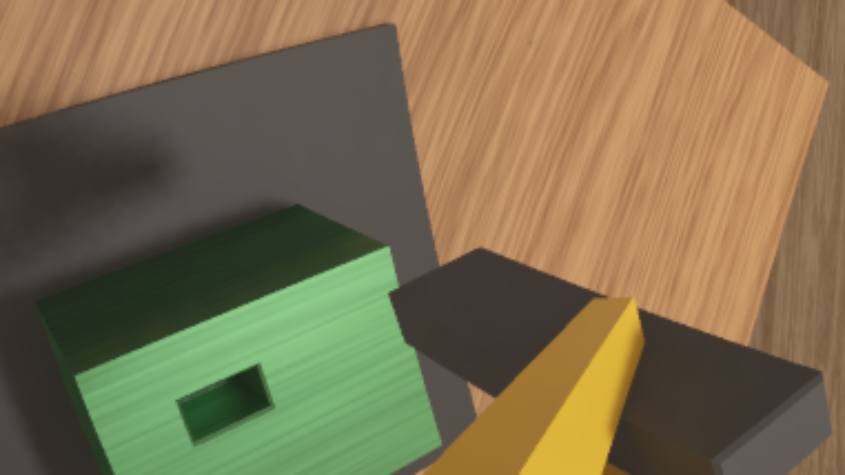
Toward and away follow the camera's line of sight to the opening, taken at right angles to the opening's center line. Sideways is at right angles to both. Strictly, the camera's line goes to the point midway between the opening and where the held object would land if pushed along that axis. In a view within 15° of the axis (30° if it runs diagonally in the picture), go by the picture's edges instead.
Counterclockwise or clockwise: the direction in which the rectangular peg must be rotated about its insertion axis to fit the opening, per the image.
clockwise
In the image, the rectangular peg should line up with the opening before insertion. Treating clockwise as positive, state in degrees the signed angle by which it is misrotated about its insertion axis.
-4°
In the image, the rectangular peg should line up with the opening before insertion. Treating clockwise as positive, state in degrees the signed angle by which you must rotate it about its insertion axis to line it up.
+4°
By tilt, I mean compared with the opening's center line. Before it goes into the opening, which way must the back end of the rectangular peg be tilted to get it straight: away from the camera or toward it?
The back end must be tilted 3° away from the camera.
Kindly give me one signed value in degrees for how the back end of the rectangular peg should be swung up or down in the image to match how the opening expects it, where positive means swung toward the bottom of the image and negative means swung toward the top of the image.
-2°
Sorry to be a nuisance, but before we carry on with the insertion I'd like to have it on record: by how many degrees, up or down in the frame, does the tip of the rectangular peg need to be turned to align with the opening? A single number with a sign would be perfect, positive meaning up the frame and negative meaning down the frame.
-2°
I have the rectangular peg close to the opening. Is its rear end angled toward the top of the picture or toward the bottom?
Bottom
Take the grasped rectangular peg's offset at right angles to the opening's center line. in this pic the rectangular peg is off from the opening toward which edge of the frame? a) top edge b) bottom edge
a
